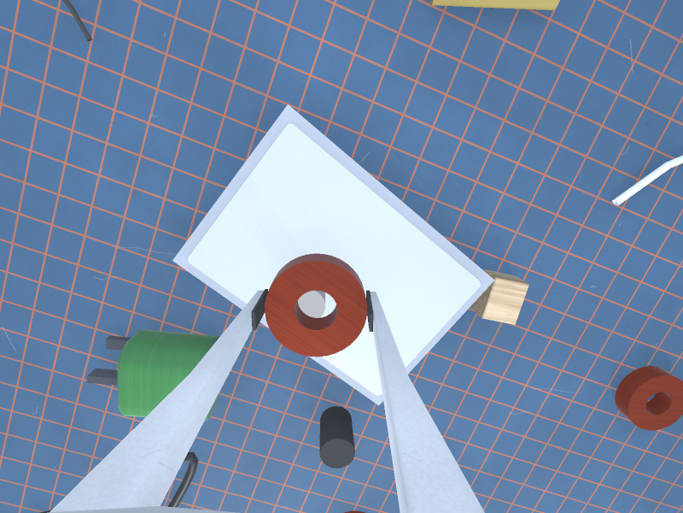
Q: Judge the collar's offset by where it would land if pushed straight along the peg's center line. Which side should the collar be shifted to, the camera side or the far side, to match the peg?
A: The far side, 5 mm.
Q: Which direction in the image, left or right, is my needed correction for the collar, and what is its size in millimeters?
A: Left, 4 mm
